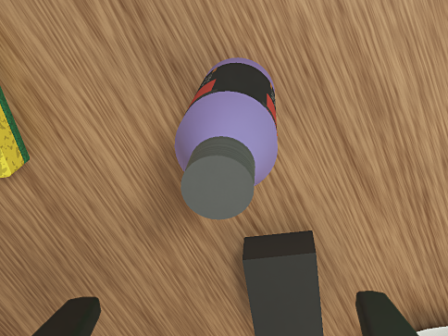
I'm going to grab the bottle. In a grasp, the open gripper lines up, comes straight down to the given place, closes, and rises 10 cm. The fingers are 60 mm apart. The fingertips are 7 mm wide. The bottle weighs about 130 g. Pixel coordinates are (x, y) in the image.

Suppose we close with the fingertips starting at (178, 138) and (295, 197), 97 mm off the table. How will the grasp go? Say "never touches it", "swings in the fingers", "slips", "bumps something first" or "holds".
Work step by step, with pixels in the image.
Way in: clear.
The fingers overlap it by 28 mm from their tips.
Width at the pads: 38 mm
Once gripped, the pads press on it about 30° from head-on.
Weight: about 130 g
Center of mass: (232, 122), 2 mm horizontally from the middle of where it's gripped
The pads can hold that.
Answer: holds
